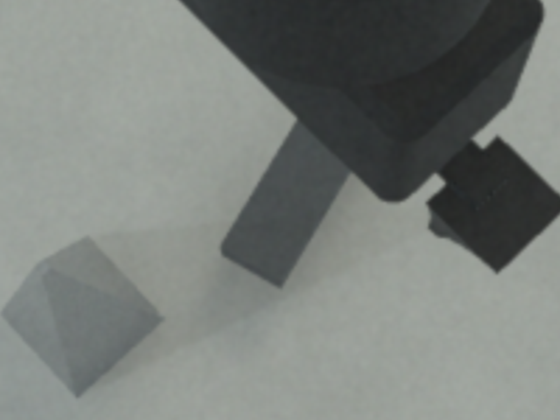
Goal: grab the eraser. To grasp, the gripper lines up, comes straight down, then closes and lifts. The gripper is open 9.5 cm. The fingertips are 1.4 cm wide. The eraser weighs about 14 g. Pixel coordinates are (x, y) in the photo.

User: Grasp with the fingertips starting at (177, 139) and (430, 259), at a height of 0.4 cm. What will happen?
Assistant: It's held firmly, and lifts cleanly.
